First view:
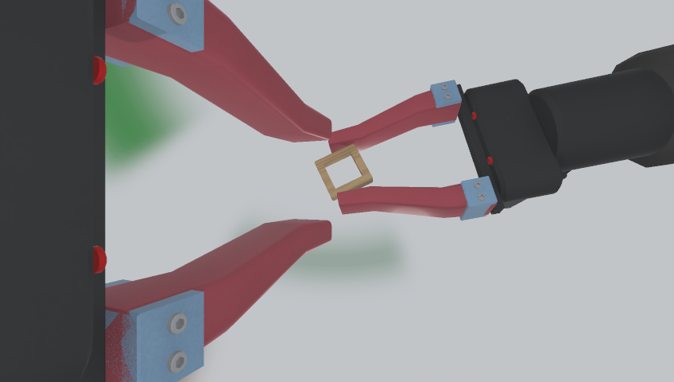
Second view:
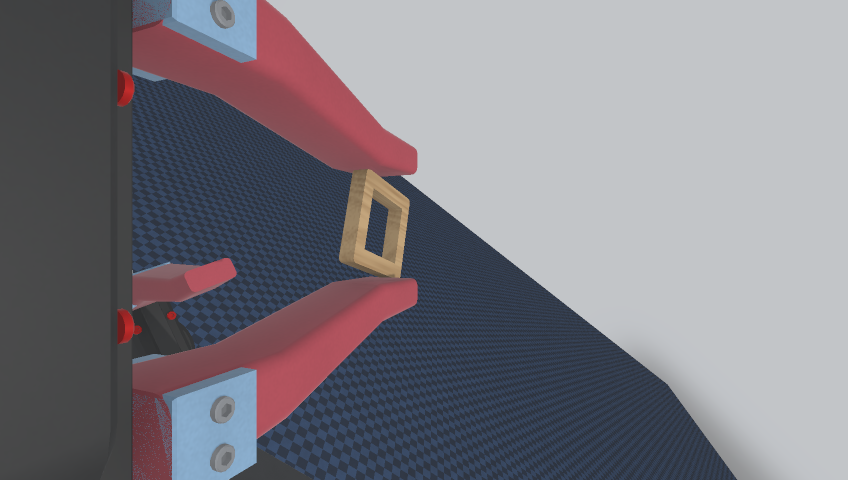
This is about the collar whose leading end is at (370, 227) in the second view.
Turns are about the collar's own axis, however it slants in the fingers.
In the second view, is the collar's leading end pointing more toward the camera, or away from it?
Away
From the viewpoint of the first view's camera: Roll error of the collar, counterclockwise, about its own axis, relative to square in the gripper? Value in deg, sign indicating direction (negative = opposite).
+15
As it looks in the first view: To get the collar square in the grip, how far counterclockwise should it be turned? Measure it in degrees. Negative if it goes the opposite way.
-15
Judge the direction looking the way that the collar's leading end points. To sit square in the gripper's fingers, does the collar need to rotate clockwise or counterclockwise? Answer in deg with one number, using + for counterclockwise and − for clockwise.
+15
